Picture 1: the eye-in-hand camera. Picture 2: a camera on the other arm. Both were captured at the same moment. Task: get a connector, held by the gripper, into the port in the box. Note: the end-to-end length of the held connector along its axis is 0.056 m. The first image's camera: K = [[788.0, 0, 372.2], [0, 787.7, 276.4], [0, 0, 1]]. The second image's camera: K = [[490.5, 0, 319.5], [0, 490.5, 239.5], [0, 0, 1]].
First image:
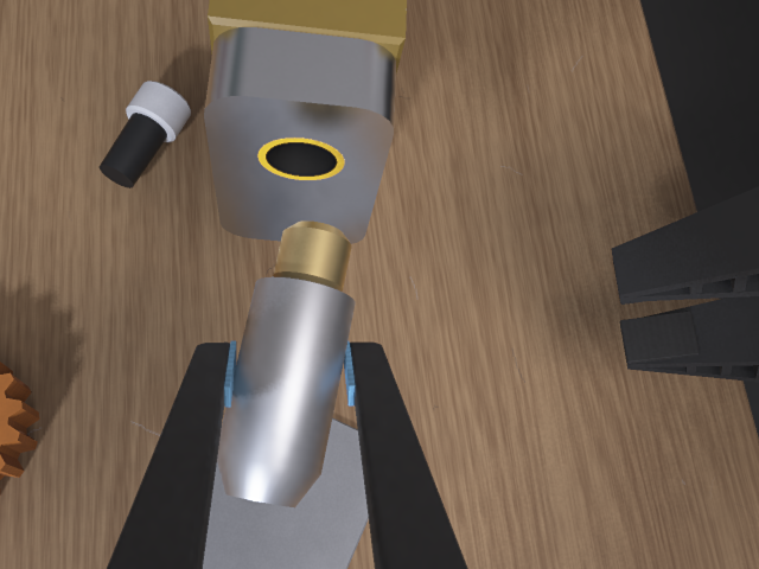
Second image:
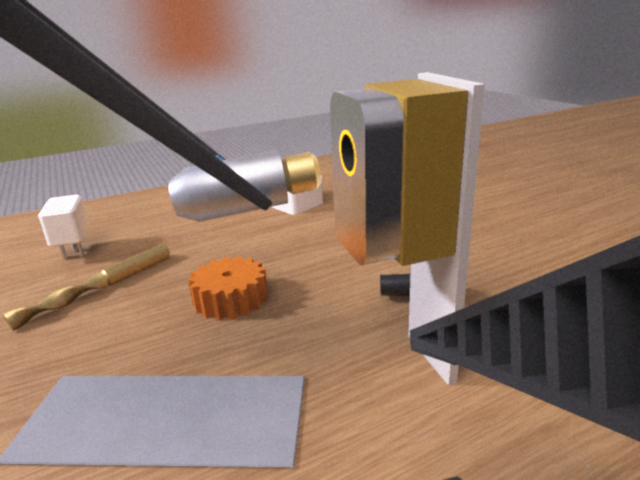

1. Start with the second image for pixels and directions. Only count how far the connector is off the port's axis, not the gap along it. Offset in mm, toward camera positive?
3.7 mm

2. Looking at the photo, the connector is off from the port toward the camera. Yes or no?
Yes

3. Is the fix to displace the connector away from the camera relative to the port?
Yes

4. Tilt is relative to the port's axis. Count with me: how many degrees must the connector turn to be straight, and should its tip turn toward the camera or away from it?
9 degrees, away from the camera.

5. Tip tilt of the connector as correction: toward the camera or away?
As correction, the tip should be tilted 9° away from the camera.

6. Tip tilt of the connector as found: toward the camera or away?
As found, the tip is tilted 9° toward the camera.

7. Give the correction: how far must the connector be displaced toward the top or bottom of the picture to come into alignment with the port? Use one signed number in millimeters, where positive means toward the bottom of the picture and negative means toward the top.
-4.8 mm

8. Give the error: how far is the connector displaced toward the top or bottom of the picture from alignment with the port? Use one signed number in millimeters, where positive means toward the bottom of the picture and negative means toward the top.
+4.8 mm

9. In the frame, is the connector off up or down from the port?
down

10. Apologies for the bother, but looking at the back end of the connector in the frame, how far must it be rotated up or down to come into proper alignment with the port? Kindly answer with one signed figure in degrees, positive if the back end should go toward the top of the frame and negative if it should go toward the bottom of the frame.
+3°

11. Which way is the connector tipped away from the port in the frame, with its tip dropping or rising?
rising

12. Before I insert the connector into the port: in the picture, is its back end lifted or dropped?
Dropped
